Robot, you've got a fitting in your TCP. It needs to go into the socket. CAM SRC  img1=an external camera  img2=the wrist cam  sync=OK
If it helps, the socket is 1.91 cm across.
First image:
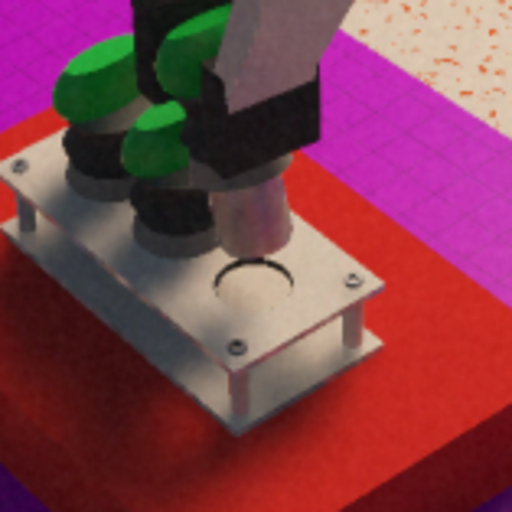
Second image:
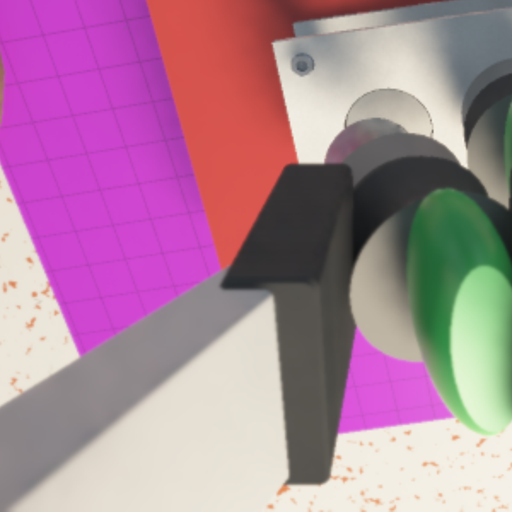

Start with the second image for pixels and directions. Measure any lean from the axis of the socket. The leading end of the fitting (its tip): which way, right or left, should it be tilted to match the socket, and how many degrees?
Right, 18°

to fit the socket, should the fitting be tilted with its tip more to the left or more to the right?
right

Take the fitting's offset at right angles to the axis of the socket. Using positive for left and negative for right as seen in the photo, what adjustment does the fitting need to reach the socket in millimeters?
-2.8 mm

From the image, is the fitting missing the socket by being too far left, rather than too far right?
Yes

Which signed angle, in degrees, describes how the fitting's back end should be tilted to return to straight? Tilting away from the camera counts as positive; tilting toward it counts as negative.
+5°
